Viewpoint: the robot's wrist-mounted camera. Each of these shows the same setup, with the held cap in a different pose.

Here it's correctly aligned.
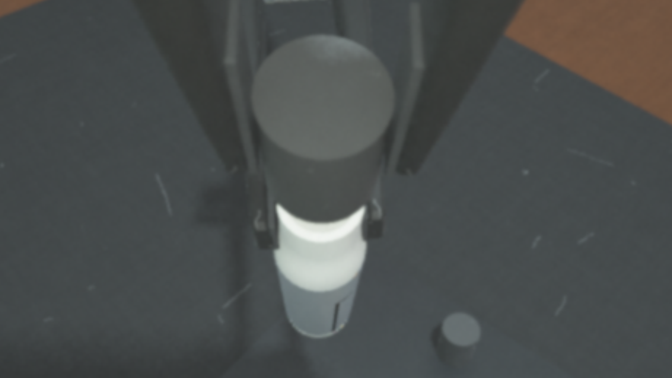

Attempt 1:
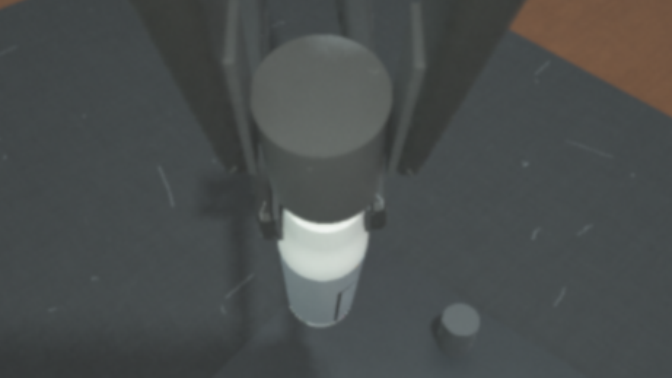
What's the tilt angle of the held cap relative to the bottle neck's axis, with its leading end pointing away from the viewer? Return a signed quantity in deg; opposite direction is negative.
-1.9

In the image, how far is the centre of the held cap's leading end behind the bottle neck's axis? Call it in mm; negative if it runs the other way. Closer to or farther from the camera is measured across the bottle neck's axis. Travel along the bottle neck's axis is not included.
-3.5

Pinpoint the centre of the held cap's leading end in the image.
[325, 173]

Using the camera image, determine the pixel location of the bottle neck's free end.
[324, 190]

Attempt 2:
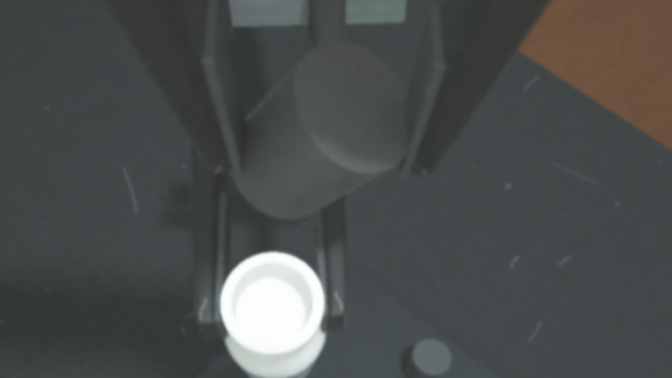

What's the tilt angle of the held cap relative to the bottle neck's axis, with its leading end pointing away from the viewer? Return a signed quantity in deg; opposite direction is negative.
2.4

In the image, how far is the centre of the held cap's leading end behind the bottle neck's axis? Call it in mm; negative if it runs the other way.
29.0

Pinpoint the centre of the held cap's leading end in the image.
[281, 165]

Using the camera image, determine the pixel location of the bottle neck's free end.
[272, 301]

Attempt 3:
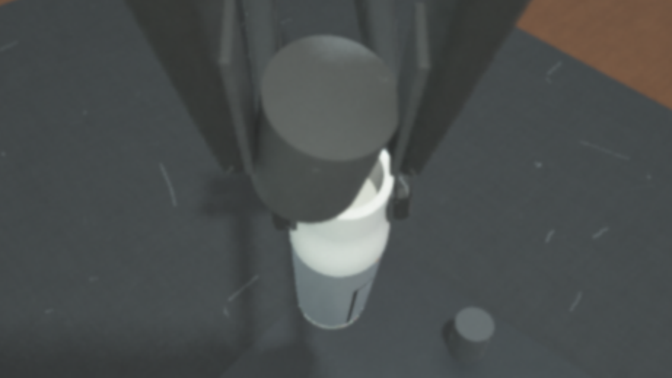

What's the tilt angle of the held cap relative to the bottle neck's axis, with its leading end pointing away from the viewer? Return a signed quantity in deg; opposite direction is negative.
-0.6

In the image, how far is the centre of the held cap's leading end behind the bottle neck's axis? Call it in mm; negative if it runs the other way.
-1.0

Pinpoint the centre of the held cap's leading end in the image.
[307, 171]

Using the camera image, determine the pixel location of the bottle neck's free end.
[345, 173]

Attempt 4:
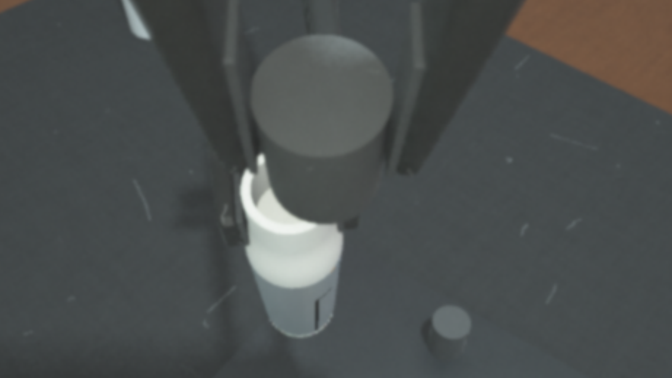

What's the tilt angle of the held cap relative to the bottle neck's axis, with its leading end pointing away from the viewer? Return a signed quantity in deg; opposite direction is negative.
-1.2

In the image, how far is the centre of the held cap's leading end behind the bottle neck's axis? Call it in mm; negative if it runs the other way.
0.8

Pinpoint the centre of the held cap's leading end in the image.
[324, 173]

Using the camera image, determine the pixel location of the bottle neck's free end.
[288, 188]

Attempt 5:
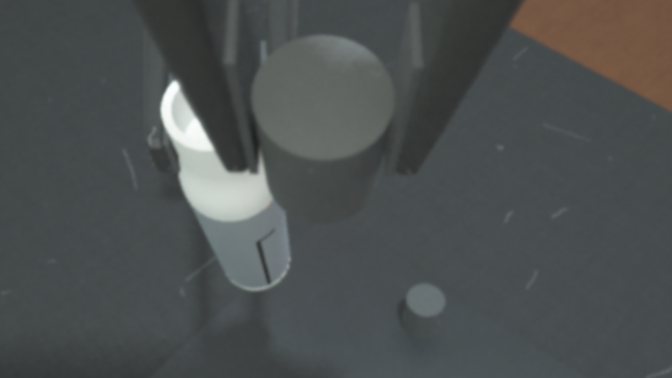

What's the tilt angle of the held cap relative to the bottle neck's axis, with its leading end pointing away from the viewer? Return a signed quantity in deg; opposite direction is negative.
0.0

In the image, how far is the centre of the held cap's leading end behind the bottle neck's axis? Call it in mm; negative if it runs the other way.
-20.4

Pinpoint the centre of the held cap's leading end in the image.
[321, 172]

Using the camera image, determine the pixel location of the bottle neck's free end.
[210, 106]

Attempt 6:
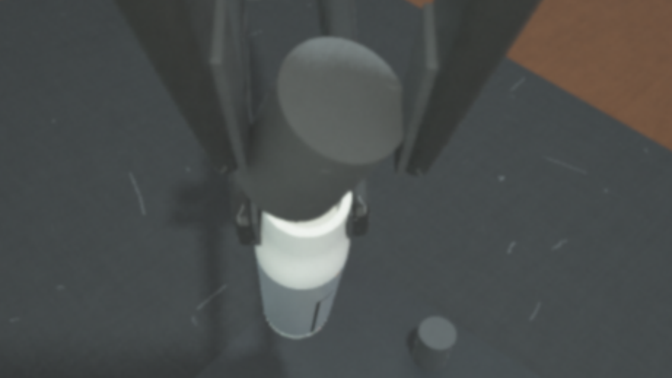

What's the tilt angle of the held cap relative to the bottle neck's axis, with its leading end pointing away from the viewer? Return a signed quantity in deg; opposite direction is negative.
0.0

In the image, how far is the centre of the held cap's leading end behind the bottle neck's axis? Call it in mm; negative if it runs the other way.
-0.4

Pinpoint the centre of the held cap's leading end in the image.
[291, 170]

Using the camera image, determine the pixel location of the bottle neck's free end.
[306, 193]

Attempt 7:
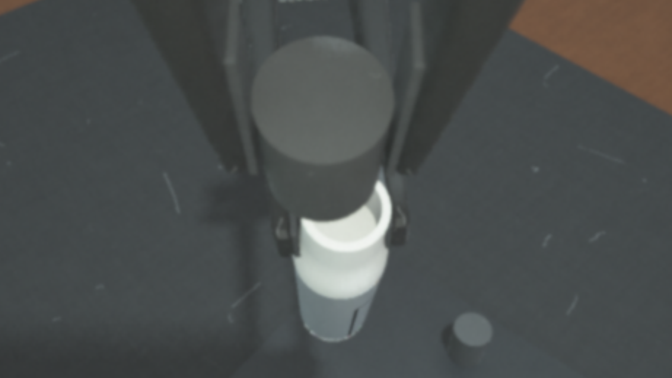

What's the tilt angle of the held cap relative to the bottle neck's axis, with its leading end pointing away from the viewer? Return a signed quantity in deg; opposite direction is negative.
1.5

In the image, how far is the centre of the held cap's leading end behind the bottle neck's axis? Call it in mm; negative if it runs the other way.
3.6

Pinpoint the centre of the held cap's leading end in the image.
[323, 169]

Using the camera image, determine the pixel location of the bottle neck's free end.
[345, 207]
